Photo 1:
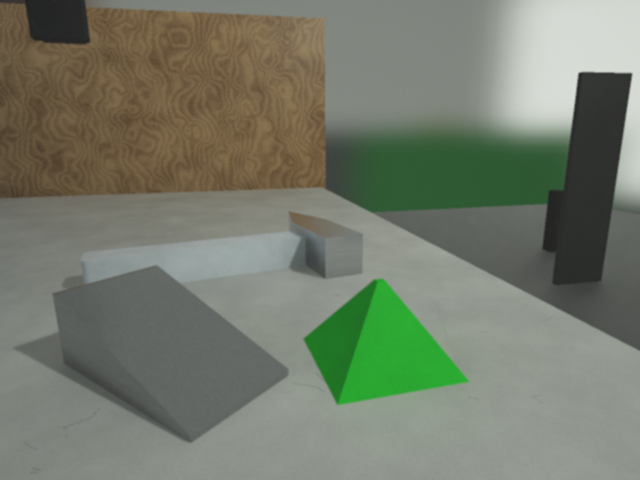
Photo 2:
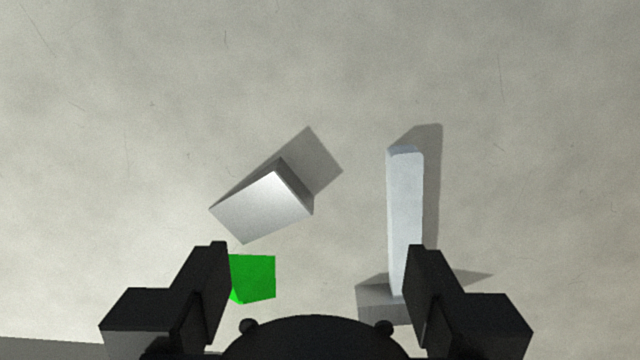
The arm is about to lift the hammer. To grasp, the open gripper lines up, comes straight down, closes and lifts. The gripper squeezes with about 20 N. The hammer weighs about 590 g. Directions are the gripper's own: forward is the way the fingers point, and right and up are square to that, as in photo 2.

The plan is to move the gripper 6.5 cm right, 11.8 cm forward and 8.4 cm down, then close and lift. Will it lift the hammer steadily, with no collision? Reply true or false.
false

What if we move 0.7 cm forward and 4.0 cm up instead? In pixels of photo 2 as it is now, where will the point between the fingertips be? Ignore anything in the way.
[319, 174]

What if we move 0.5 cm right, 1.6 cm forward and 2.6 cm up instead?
[329, 196]

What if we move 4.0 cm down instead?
[316, 334]

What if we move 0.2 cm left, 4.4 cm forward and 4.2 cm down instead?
[313, 274]

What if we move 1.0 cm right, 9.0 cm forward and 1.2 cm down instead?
[332, 197]

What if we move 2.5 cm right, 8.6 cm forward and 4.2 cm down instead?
[352, 236]

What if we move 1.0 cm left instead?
[293, 267]

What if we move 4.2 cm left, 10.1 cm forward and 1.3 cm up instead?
[260, 158]
